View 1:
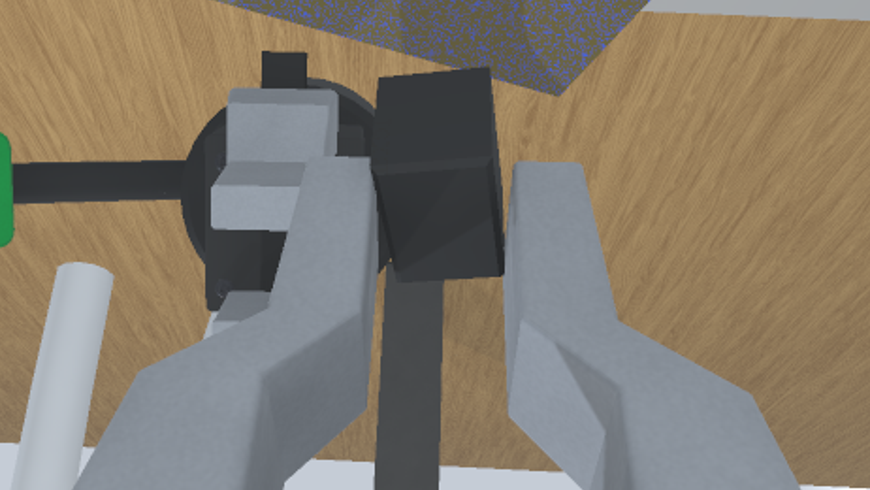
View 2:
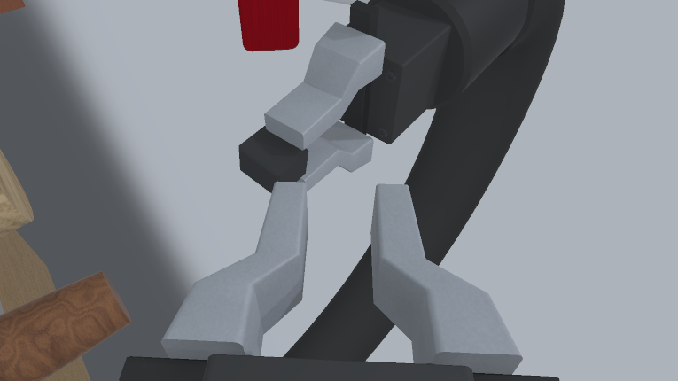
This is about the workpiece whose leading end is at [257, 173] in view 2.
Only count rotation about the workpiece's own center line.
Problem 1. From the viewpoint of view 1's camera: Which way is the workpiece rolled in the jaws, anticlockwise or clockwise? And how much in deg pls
anticlockwise, 8.3 deg
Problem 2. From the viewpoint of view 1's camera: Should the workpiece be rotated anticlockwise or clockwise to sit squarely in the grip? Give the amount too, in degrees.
clockwise, 8.3 deg
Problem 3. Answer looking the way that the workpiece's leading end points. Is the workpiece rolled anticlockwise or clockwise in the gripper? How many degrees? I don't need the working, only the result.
anticlockwise, 8.3 deg
